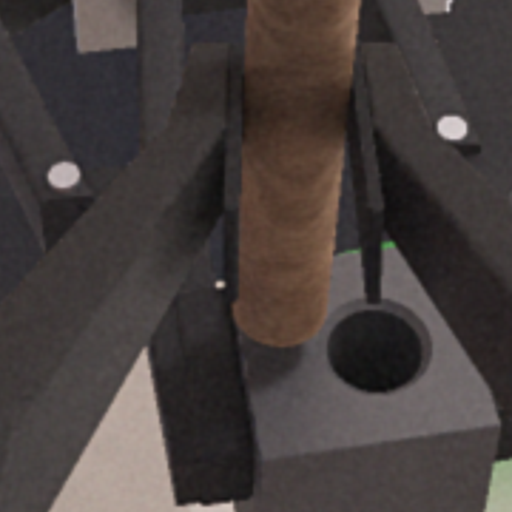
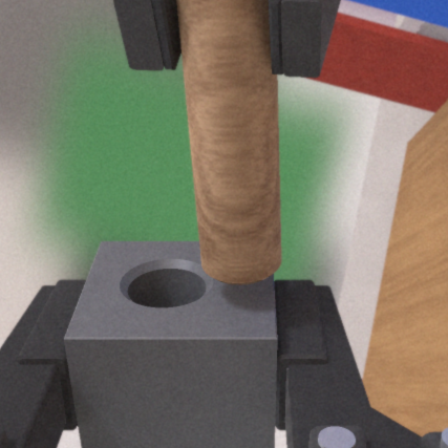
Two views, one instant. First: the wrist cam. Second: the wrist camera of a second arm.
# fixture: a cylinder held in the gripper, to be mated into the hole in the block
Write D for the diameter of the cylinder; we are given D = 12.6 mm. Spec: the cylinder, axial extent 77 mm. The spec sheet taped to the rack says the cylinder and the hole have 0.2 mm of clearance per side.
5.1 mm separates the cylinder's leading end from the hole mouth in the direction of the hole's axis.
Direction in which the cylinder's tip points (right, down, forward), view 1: [-0.05, 0.80, 0.60]
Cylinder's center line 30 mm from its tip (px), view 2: (230, 78)
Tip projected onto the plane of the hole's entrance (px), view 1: (278, 334)
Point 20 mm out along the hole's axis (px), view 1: (383, 252)
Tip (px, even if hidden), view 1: (279, 312)
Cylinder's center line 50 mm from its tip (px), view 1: (301, 33)
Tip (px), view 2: (241, 266)
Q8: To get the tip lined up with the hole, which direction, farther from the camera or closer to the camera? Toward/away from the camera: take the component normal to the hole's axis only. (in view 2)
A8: Farther
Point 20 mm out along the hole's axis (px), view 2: (158, 169)
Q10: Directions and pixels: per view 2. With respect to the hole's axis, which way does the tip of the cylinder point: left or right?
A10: Right
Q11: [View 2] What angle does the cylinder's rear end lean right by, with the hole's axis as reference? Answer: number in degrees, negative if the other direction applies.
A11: -3
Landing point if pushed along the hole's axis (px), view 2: (241, 293)
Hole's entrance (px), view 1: (375, 345)
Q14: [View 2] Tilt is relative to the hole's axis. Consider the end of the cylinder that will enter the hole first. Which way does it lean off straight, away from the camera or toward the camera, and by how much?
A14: Away from the camera, 2°
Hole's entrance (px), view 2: (166, 282)
